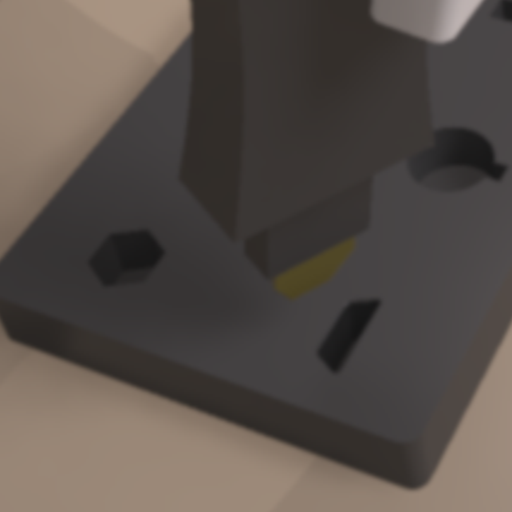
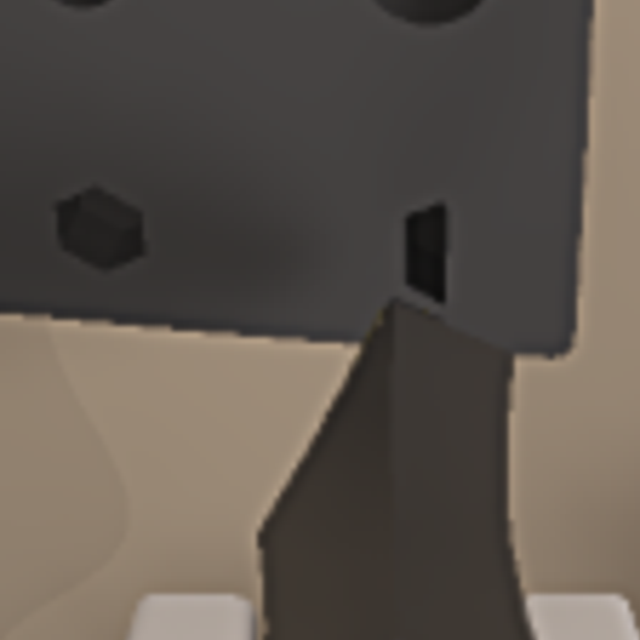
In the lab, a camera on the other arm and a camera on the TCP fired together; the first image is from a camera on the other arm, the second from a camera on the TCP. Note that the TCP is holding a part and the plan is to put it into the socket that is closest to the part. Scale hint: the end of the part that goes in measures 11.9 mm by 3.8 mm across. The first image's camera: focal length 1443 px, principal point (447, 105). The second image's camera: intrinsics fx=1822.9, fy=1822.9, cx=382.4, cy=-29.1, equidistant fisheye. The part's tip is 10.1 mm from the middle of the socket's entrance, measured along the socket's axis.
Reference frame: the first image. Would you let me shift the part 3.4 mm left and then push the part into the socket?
Not yet. That move goes the wrong way. Tilt the part's back end 10° left, pivoting on its tip. Roll it 27° counterclockwise, as seen from its back end. Move the part 3.4 mm right. Then slide it straight in.
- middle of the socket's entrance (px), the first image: (345, 331)
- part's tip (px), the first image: (306, 286)
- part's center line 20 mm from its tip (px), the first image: (309, 171)
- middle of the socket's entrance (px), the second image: (424, 254)
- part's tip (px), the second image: (382, 324)
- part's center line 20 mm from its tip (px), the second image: (382, 437)
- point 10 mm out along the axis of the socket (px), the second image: (412, 310)
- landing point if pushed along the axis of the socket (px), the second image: (395, 267)
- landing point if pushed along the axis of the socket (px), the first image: (318, 335)
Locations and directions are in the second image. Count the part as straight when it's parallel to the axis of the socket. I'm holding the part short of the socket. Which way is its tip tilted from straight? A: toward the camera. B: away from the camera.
B
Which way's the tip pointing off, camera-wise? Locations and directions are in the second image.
Away from the camera.
